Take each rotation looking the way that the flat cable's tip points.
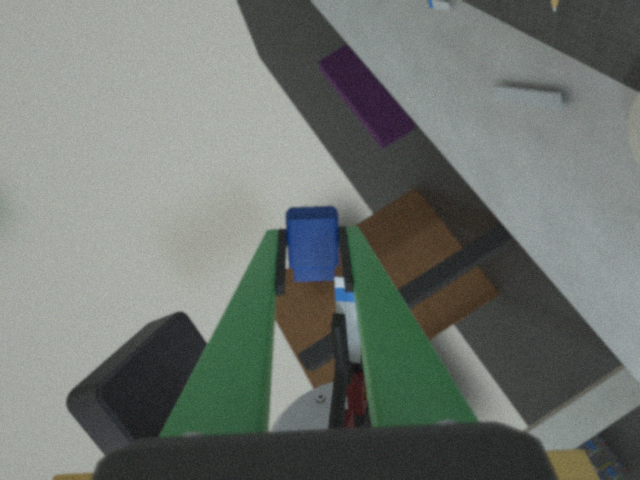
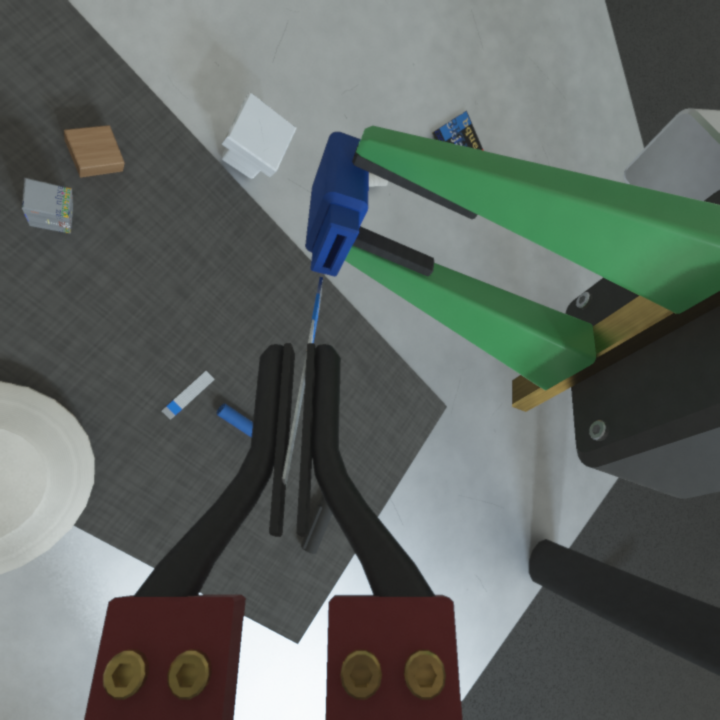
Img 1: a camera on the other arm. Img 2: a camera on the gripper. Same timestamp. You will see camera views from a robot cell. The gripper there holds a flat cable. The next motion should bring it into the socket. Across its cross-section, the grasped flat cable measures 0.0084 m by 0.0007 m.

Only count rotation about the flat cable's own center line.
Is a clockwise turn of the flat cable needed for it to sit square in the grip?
no
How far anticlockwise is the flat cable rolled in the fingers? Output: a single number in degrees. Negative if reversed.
-8.3
